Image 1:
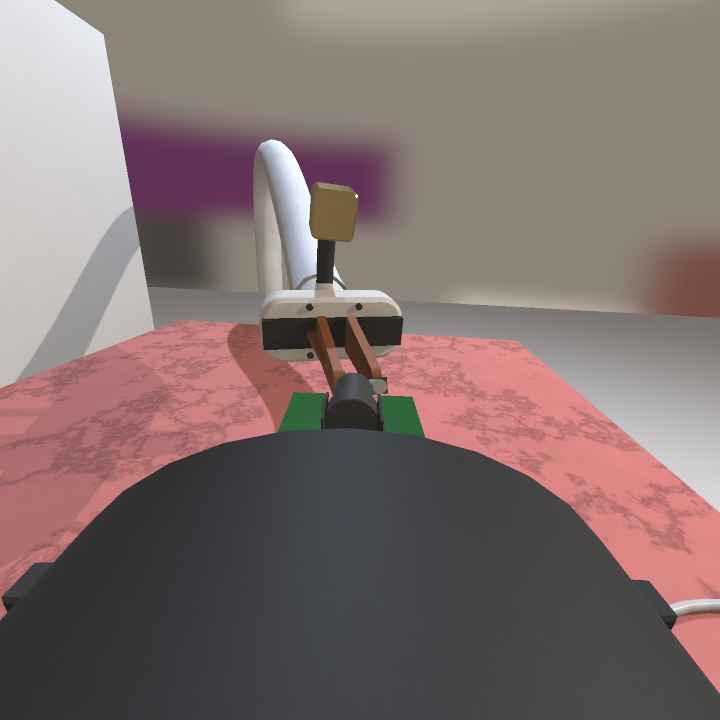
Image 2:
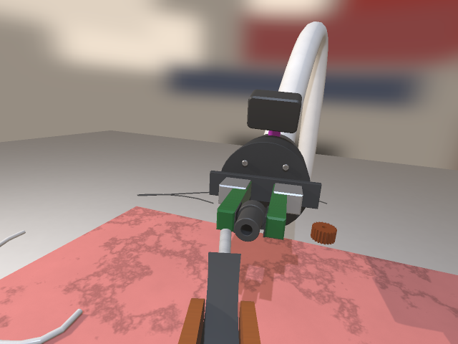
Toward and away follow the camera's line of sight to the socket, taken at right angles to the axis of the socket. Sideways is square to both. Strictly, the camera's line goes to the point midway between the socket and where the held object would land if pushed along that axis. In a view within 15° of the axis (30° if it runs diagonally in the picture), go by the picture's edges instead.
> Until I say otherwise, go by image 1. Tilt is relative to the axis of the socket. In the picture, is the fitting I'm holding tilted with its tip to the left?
No

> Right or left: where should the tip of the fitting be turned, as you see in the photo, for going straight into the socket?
left

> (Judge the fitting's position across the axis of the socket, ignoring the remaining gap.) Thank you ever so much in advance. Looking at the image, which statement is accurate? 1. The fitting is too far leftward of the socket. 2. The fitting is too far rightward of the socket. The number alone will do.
2

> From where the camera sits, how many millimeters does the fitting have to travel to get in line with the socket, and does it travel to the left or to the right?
10 mm, to the left

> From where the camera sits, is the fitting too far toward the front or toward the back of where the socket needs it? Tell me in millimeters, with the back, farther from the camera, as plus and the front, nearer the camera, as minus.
+1 mm

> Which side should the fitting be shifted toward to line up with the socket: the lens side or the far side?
the lens side

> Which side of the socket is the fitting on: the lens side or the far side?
the far side

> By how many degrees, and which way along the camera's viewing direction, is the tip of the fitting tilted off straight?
24° toward the camera
